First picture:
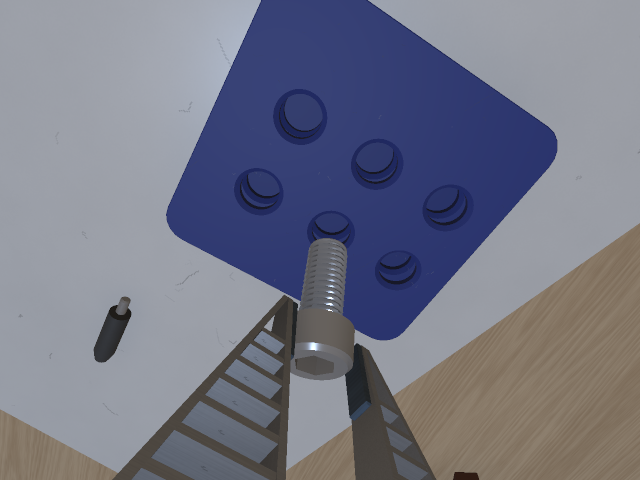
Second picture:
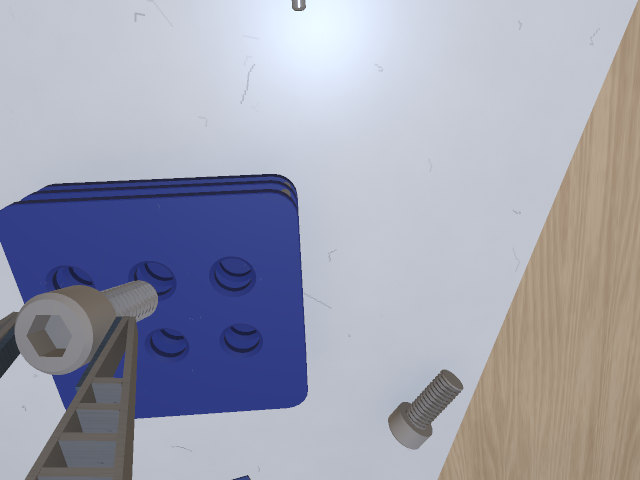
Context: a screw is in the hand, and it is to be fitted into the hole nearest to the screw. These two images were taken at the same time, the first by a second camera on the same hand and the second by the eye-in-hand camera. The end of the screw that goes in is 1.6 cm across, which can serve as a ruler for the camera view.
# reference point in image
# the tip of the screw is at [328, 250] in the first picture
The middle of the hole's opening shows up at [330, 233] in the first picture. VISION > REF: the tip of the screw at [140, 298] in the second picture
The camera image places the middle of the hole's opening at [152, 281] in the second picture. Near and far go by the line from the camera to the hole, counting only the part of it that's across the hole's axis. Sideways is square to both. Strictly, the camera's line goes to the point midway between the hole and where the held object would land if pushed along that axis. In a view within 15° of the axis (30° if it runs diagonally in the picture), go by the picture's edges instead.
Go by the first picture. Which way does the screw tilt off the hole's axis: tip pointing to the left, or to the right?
Right

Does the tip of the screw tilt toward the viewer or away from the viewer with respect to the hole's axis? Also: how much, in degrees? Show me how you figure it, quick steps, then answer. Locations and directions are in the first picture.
If it were straight, the screw would be seen about 27° from end-on
It's seen about 49° from end-on
Its back end leans 49 - 27 = 22° away from the viewer, so its tip points toward the viewer
=> Toward, 22°
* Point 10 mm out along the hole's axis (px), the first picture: [330, 243]
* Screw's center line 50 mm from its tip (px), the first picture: [314, 365]
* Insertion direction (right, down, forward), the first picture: [0.05, -0.44, 0.90]
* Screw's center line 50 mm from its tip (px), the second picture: [49, 335]
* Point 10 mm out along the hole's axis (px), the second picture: [144, 293]
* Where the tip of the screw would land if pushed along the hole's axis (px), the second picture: [152, 280]
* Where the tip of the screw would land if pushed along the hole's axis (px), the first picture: [329, 234]
